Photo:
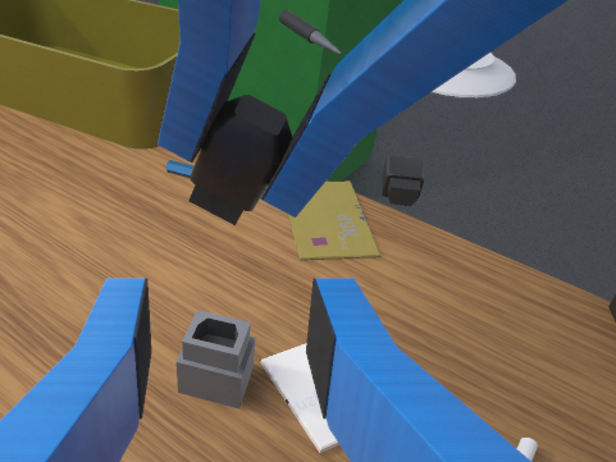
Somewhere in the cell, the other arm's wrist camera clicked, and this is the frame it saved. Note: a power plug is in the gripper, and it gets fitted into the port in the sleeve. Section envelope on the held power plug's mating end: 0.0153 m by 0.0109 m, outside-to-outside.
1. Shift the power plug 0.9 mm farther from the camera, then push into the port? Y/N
No. Swing the power plug's top 18 deg left and 14 deg farther from the camera, pivoting on its leading end. Then make that move, and push it straight in.
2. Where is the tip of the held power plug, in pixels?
[218, 201]
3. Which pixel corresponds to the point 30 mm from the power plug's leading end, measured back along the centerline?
[254, 127]
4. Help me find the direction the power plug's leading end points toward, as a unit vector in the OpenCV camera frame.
[-0.29, 0.49, 0.82]
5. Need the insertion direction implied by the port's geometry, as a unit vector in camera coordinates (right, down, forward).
[0.00, 0.71, 0.71]
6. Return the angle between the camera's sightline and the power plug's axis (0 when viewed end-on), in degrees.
44 deg
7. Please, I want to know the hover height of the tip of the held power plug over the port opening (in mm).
58.4 mm
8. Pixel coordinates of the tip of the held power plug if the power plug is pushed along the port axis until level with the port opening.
[216, 333]
